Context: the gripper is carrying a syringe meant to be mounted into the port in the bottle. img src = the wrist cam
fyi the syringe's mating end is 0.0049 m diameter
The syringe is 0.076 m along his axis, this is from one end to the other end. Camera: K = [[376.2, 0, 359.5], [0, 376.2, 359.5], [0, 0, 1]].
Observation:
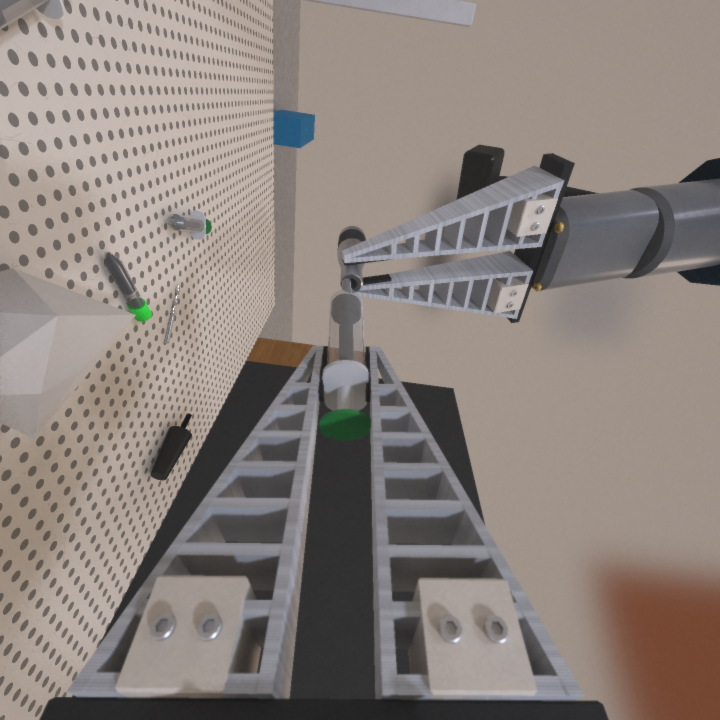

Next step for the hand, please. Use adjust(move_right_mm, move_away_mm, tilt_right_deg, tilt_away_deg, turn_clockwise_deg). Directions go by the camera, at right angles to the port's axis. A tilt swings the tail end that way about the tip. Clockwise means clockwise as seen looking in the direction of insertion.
adjust(2.3, 6.1, -1, -6, 0)

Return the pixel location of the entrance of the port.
[351, 284]

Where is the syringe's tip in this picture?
[346, 281]

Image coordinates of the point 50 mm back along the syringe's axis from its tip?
[345, 365]

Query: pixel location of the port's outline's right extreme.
[357, 284]

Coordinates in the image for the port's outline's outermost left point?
[345, 283]

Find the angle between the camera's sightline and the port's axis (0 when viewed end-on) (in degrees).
31°

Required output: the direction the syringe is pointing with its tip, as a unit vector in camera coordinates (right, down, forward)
[-0.02, -0.75, 0.66]

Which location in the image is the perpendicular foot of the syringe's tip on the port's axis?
[351, 293]

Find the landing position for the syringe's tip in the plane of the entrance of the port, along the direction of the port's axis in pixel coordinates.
[346, 272]
